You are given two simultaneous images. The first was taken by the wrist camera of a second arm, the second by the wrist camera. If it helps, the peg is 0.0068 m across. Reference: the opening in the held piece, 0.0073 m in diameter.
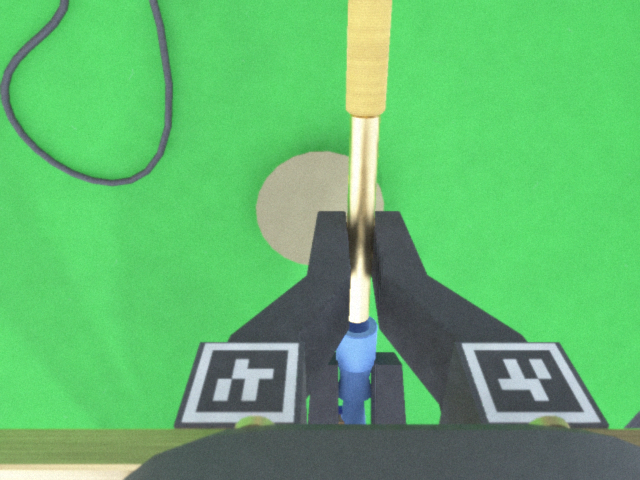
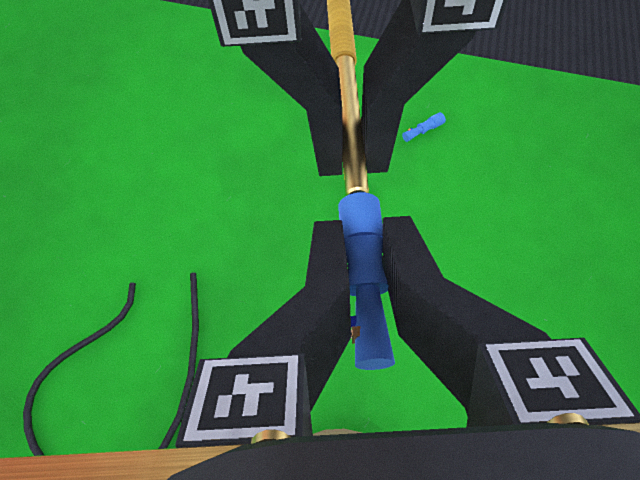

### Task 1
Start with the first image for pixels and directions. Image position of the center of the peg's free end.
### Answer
[356, 316]

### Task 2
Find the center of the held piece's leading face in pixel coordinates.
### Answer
[356, 324]

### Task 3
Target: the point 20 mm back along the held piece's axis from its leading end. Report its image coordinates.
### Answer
[354, 376]

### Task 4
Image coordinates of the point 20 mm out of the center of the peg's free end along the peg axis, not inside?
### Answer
[354, 369]

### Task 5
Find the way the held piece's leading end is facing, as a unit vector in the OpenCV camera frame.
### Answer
[0.00, -0.86, -0.50]

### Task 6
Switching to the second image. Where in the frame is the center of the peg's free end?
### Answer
[357, 195]

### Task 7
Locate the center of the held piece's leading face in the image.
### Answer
[358, 204]

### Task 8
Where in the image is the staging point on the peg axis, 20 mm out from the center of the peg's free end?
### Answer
[363, 257]

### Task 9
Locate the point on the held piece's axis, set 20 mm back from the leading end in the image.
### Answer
[365, 267]

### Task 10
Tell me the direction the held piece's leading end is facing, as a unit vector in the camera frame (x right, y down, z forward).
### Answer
[-0.05, -0.87, 0.49]

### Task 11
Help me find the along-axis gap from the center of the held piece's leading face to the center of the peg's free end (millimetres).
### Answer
3

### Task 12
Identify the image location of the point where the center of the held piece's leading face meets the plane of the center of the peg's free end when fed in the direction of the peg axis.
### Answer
[358, 195]

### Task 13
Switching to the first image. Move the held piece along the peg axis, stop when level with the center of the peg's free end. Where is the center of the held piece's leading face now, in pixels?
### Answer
[357, 316]

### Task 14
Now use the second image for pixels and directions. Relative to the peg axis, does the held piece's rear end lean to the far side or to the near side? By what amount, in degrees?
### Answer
0°
